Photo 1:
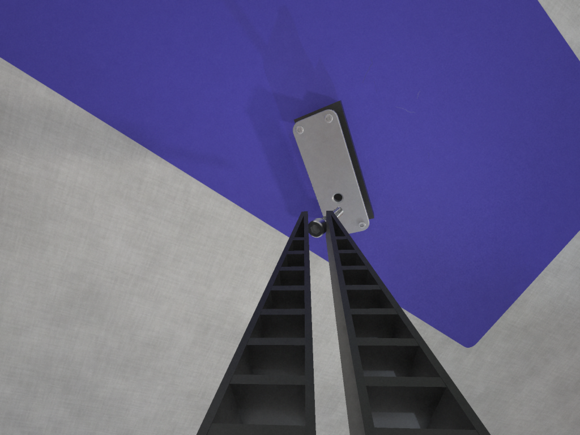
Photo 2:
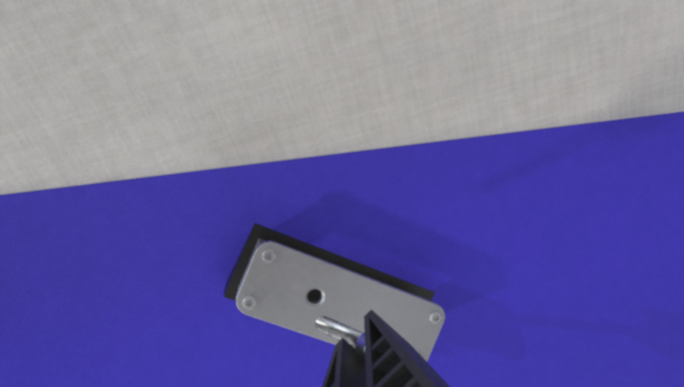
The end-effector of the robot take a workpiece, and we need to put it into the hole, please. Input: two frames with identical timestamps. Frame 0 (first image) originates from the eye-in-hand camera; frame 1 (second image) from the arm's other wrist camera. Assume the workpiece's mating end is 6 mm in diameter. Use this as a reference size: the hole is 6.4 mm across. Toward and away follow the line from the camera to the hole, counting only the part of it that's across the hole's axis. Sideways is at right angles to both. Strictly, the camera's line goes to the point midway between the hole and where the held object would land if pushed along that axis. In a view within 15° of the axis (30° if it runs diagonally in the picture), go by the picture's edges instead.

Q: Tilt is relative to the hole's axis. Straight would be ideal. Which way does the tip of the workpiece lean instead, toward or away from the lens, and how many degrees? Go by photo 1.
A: Away from the lens, 5°
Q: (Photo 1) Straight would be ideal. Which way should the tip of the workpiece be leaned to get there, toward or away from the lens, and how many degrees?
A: Toward the lens, 5°
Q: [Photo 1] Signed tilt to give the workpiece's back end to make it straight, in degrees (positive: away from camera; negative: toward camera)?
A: +5°
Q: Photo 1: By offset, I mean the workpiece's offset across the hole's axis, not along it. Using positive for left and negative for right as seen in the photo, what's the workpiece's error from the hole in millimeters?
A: -2.9 mm
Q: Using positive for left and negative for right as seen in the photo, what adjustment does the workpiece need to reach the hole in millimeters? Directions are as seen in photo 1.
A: +2.9 mm
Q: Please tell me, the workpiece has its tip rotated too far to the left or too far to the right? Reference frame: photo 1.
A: Too far to the right.
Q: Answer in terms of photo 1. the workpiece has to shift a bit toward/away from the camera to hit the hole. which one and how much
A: away, 1.1 mm
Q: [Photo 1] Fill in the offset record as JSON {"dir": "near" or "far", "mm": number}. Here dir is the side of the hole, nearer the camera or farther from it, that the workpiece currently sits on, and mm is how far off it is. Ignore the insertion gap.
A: {"dir": "near", "mm": 1.1}
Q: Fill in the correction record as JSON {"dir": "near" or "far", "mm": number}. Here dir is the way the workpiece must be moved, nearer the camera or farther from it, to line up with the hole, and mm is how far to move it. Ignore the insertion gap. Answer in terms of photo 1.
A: {"dir": "far", "mm": 1.1}
